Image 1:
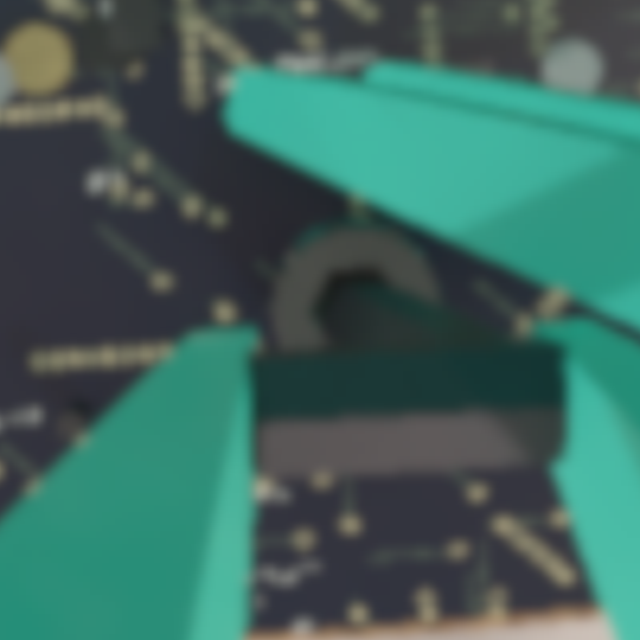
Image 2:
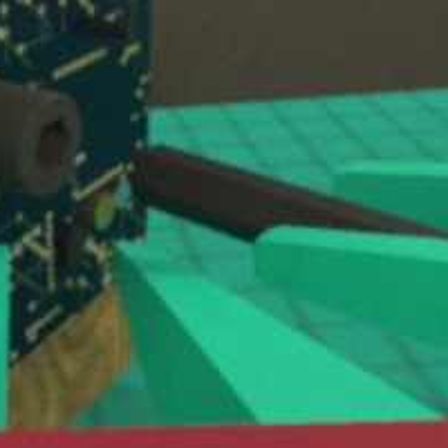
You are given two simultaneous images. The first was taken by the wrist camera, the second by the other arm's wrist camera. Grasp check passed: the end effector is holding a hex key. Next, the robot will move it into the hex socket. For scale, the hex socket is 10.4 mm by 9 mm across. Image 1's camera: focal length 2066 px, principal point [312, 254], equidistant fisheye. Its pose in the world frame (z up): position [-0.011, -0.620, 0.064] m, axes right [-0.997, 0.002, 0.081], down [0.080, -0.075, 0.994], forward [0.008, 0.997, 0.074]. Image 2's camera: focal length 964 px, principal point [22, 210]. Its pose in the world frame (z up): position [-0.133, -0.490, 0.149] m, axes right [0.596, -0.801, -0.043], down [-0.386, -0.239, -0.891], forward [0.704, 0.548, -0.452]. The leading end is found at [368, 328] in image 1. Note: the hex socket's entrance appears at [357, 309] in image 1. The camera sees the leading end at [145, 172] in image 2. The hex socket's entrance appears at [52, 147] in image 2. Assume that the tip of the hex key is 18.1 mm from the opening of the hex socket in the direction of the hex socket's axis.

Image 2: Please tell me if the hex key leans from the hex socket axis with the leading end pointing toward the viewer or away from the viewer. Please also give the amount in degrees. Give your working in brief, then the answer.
If it were straight, the hex key would be seen about 63° from end-on
It's seen about 55° from end-on
Its tail end leans 63 - 55 = 8° toward the viewer, so its leading end points away from the viewer
Answer: away, 8°
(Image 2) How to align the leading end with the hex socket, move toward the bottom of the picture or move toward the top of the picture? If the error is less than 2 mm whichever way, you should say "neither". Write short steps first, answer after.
Leading end at [145, 172], hex socket at [52, 147]
Gap along the axis ≈ 18.1 mm
Pushed straight in, it lands at [50, 148]
Its miss has a component of 1.9 px toward the bottom of the picture
Scale that way ≈ 6.05 px/mm
Offset = 1.9 / 6.05 = 0.3 mm
Answer: neither
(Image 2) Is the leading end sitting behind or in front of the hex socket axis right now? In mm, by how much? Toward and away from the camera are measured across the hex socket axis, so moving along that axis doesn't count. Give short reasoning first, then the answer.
Leading end at [145, 172], hex socket at [52, 147]
Gap along the axis ≈ 18.1 mm
Pushed straight in, it lands at [50, 148]
Its miss has a component of 2.1 px toward the viewer
Scale that way ≈ 3.25 px/mm
Offset = 2.1 / 3.25 = 0.6 mm
Answer: in front, 0.6 mm
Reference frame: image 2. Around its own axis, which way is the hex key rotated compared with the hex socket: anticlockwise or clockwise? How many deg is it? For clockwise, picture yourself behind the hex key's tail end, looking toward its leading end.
clockwise, 3°
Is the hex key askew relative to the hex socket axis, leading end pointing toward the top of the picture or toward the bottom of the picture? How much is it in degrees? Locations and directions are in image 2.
up, 4°
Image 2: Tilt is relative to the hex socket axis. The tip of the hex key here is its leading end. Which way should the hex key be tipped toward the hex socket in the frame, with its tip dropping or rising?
dropping
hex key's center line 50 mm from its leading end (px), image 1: [491, 401]
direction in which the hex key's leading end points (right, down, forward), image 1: [-0.15, -0.07, 0.99]
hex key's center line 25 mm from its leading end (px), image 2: [286, 219]
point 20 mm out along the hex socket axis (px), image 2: [158, 173]
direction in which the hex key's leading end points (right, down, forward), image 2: [-0.70, -0.29, 0.66]
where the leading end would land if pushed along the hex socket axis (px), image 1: [364, 309]
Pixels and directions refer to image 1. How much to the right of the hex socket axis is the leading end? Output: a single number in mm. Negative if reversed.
0.7
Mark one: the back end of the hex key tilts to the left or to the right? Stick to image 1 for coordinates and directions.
right
